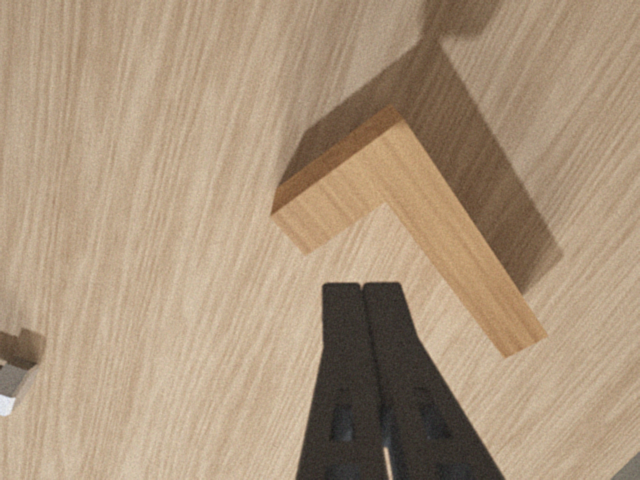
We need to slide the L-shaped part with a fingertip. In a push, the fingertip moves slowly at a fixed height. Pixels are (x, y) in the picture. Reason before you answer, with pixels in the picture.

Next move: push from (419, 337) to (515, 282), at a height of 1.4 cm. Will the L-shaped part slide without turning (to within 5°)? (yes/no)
Center of mass: (422, 229)
Looking along the push, its line passes 3.6 cm right of the center of mass.
Pushing on the right turns it counterclockwise.
Answer: no
